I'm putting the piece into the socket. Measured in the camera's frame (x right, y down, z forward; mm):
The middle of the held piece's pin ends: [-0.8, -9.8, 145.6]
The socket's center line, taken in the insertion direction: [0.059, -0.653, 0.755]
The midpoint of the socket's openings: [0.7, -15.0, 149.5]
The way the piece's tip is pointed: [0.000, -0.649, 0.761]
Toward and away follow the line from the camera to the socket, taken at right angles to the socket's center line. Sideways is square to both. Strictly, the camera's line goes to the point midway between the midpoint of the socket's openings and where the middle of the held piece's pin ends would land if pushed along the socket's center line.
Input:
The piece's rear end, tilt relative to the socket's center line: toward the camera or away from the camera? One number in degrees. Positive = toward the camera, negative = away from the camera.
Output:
+1

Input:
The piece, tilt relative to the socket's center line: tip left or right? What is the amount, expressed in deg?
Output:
Left, 3 degrees

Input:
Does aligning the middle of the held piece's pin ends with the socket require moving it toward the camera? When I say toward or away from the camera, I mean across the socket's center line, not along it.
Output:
Yes

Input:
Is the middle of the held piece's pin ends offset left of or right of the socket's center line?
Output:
Left
